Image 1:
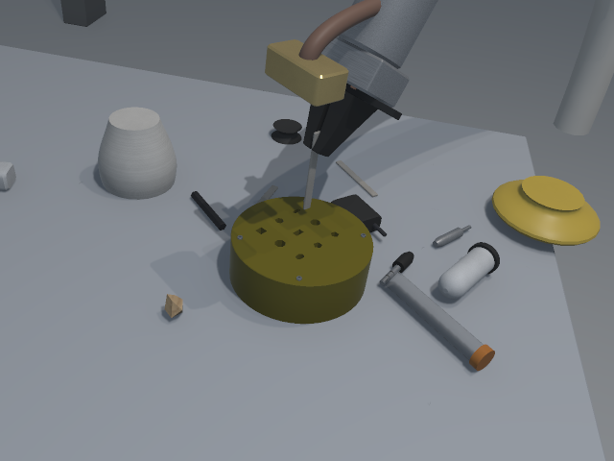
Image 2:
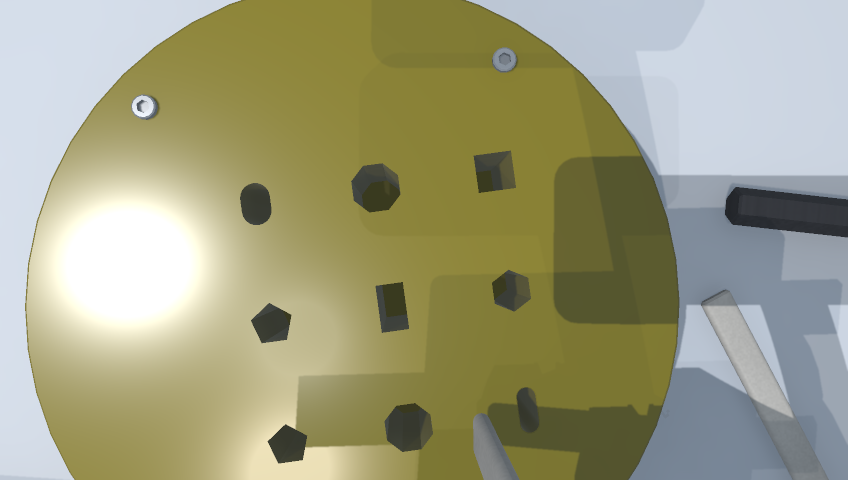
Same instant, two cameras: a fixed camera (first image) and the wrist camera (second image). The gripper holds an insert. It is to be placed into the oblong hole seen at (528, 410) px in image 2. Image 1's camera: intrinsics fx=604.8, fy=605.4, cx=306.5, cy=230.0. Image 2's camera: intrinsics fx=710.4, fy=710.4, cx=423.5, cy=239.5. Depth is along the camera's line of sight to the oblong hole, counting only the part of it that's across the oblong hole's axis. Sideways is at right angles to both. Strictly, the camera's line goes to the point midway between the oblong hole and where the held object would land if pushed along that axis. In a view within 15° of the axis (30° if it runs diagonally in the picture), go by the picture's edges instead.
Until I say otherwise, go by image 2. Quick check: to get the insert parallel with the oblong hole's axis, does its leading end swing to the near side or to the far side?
Far side

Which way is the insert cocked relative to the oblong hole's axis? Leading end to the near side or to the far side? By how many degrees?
3° to the near side

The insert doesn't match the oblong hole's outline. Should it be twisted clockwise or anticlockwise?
anticlockwise

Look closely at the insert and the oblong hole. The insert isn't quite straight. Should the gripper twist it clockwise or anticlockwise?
anticlockwise
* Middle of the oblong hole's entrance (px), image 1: (296, 210)
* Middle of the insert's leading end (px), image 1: (306, 208)
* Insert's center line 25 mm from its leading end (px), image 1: (310, 184)
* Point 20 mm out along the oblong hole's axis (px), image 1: (298, 192)
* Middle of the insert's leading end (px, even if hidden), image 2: (481, 434)
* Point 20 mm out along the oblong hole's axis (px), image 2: (549, 437)
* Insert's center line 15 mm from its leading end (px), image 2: (493, 462)
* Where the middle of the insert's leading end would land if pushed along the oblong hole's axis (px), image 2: (476, 423)
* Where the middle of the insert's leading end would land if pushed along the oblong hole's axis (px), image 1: (305, 215)
